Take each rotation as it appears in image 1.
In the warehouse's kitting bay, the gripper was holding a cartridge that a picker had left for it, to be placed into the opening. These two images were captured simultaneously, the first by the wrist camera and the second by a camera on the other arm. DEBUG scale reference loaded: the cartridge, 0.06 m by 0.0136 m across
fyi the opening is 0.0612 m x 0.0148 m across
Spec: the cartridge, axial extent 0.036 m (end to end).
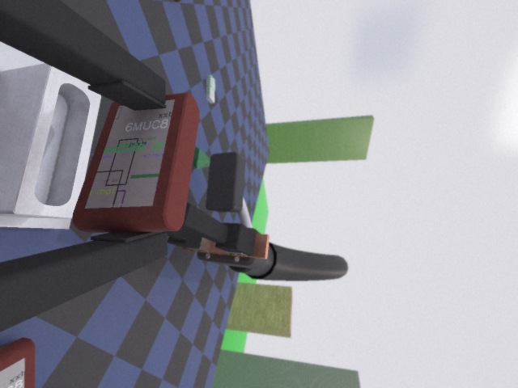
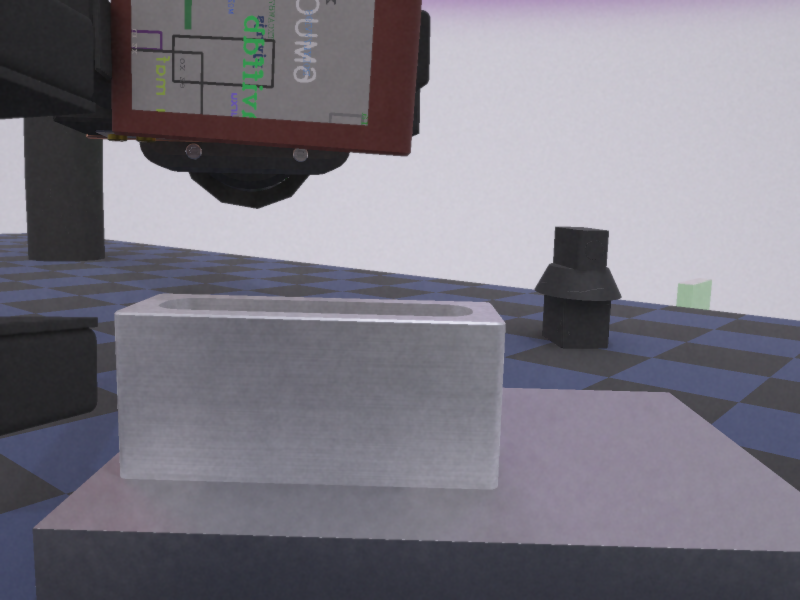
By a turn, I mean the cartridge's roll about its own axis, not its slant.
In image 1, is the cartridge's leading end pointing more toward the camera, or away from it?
away

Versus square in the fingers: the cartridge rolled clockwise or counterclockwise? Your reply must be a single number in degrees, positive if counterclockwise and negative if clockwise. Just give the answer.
-23
